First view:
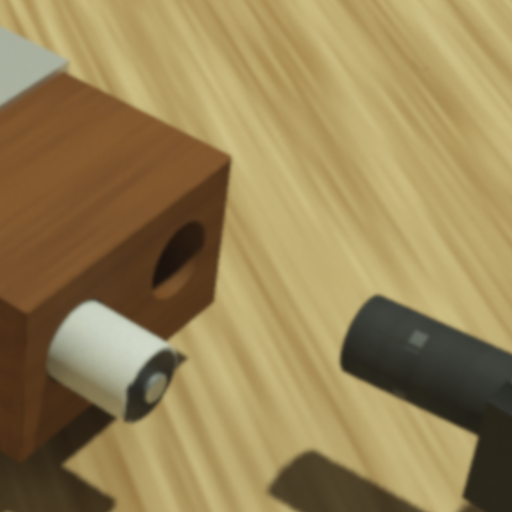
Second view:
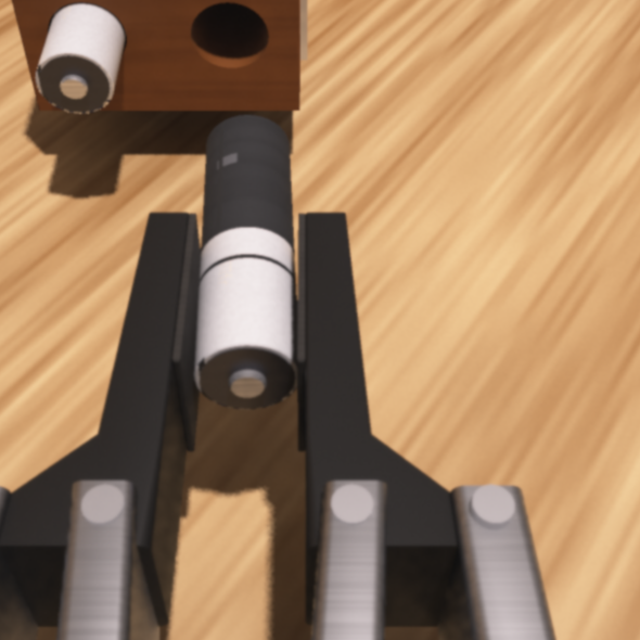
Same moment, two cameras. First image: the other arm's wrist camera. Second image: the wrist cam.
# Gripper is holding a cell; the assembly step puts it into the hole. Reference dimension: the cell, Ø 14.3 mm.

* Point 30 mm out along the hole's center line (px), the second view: (220,136)
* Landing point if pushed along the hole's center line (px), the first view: (196,243)
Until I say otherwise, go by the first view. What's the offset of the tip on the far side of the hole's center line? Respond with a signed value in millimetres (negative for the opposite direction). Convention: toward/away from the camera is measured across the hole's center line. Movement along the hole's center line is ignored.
3.1
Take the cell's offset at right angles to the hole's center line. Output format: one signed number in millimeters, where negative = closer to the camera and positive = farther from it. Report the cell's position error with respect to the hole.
3.1
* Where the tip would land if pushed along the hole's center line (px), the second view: (255,33)
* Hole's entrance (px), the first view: (178,260)
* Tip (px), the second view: (248,147)
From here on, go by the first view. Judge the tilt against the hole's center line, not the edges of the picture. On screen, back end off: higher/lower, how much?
Higher, 4°
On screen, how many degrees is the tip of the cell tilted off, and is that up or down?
4°, down
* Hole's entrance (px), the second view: (229,36)
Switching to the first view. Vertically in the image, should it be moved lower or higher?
Lower
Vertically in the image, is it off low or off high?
High
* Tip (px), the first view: (360,332)
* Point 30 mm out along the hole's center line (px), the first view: (324,340)
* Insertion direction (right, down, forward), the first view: [-0.75, -0.43, 0.51]
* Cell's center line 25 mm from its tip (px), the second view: (247,249)
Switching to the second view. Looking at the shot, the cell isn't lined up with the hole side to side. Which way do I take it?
Left
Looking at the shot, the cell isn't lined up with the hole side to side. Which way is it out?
Right
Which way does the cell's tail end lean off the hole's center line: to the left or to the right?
Right
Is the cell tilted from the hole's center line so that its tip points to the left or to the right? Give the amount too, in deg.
2 deg left
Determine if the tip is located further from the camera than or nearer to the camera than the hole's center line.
Nearer
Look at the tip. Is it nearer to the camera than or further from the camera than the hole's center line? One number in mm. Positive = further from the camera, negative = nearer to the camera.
-1.2
